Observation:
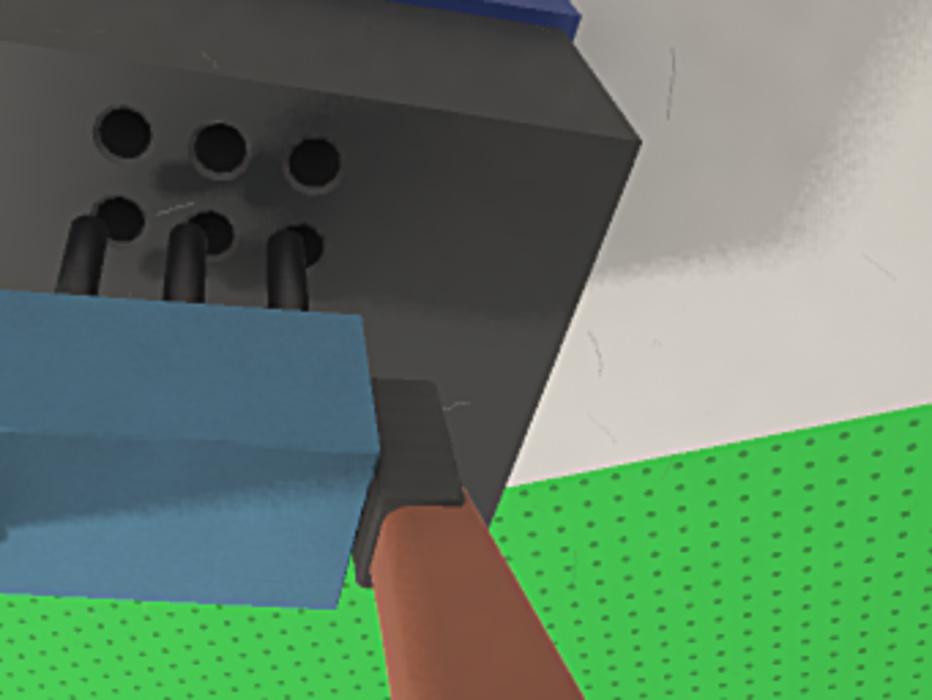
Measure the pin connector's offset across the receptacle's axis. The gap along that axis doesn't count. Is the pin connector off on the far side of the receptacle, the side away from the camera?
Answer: Yes

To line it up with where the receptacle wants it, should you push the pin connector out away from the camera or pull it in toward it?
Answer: Pull in

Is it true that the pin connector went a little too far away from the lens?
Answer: Yes

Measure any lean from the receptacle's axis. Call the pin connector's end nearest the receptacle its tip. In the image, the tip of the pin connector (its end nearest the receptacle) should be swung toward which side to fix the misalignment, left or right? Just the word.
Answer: right

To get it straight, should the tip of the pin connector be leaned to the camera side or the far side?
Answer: Lean it 6.2° to the far side.

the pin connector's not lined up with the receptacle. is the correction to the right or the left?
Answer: to the right

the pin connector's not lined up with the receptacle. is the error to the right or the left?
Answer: to the left

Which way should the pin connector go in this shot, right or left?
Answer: It should go right.

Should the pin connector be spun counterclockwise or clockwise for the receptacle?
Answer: Clockwise
